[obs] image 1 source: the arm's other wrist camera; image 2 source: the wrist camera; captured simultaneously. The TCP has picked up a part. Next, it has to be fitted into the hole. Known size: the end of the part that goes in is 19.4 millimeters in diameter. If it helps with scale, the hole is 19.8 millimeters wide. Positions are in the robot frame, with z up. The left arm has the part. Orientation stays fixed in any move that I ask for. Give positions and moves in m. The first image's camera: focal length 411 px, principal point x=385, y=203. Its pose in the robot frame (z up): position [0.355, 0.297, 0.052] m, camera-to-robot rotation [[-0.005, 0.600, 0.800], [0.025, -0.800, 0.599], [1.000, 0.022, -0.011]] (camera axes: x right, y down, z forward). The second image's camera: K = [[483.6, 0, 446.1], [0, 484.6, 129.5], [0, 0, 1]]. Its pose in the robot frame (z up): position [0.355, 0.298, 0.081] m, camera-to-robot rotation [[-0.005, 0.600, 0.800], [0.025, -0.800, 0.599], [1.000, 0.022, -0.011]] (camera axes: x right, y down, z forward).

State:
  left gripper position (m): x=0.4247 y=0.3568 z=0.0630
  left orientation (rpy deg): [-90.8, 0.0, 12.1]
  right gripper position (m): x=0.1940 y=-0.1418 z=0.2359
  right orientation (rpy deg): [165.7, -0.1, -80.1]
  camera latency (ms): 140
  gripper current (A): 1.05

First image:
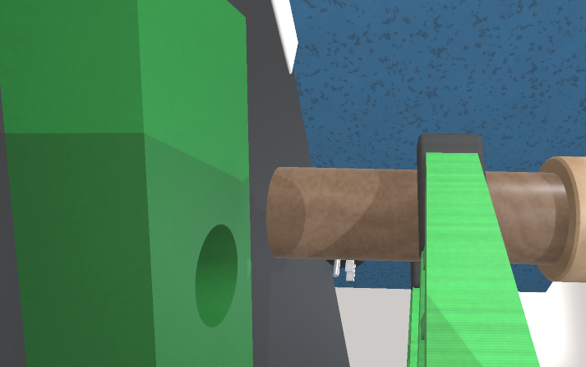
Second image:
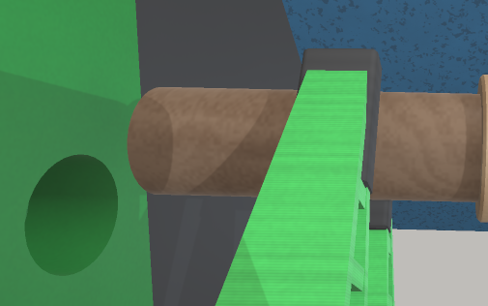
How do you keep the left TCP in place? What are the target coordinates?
x=0.4247 y=0.3568 z=0.0630
